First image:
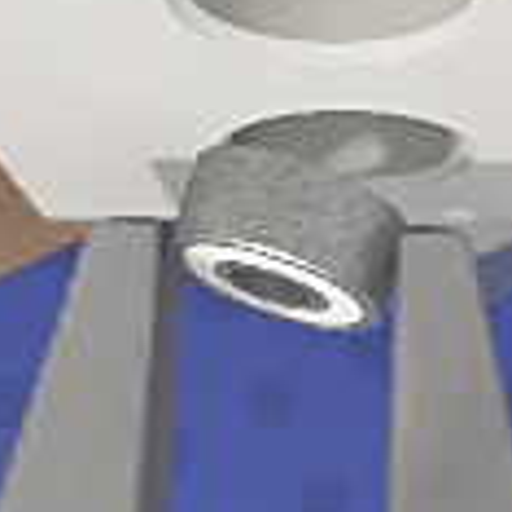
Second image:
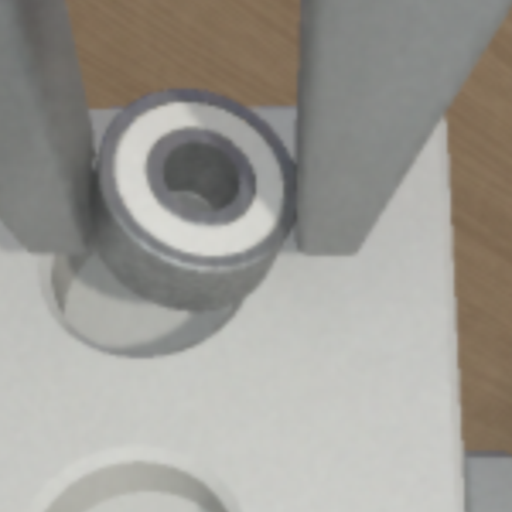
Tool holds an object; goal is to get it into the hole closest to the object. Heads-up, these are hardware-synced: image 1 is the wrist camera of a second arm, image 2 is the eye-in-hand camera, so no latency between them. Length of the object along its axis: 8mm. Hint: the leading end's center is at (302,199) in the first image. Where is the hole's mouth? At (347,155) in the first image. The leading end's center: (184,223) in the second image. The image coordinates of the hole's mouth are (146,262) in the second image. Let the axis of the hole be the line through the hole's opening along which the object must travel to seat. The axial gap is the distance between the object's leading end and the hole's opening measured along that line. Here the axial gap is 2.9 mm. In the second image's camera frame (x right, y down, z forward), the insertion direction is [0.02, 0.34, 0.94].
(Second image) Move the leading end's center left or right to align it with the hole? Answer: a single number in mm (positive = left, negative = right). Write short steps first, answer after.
Leading end at (184,223), hole at (146,262)
Gap along the axis ≈ 2.9 mm
Pushed straight in, it lands at (187,241)
Its miss has a component of 44.0 px right
Scale that way ≈ 10.13 px/mm
Offset = 44.0 / 10.13 = 4.3 mm
So: +4.3
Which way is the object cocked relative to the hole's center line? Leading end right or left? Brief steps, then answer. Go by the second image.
Leading end at (184,223)
10 mm back along its center line: (206,164)
If it were straight, that would be at (172,155)
The difference has a component of 31.0 px right
At about 11.19 px/mm, that's 31.0 / 11.19 = 2.8 mm
Its tail end leans asin(2.8 / 10) = 16° that way, so its leading end points left
So: left
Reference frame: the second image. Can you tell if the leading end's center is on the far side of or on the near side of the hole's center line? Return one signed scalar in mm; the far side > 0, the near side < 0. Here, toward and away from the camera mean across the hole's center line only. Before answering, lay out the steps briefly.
The second image: leading end at (184,223), hole at (146,262)
The first image: leading end at (302,199), hole at (347,155)
Let g be the gap along the axis, d the offset away from the second image's camera, and s the offset to the right in the second image
s ≈ 4.3 mm
In the second image it looks 2.9 mm out along the axis: 0.57 g + 0.82 d - 0.02 s = 2.9
In the first image it looks 3.6 mm out along the axis: 0.95 g + 0.31 d + 0.07 s = 3.6
Solving: g = 3.0 mm, d = 1.6 mm
So: +1.6
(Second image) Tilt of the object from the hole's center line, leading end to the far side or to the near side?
far side
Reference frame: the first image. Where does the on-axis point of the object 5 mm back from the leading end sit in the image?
(283,253)
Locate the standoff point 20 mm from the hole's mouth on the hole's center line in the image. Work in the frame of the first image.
(346,394)
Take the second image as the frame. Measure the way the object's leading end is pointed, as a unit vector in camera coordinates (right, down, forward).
[-0.27, 0.26, 0.93]
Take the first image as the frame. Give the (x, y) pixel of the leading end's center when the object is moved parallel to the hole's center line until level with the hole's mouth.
(302,165)
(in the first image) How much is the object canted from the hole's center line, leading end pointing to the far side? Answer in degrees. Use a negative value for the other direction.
+3
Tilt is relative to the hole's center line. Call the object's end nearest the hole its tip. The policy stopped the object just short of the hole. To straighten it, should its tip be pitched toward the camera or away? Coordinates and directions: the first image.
Its tip should be pitched toward the camera.
